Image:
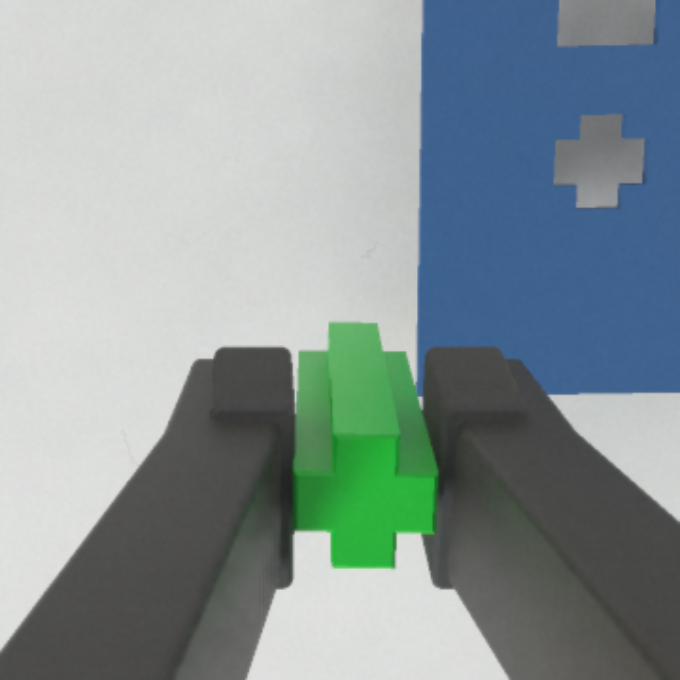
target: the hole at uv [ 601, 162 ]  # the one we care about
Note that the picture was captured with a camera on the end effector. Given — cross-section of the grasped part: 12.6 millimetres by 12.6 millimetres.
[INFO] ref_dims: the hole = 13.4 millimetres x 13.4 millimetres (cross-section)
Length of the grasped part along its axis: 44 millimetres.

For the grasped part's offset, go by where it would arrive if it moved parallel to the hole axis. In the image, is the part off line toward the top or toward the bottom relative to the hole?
Toward the bottom

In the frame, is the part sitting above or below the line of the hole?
Below

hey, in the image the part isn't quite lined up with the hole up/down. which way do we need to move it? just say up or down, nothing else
up

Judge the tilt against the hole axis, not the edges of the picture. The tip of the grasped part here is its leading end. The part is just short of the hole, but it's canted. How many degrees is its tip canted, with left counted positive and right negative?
-2°

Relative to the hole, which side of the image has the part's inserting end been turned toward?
Right

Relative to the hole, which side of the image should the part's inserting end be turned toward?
Left

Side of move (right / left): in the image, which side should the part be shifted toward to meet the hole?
Right

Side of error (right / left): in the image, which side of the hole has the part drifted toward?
Left
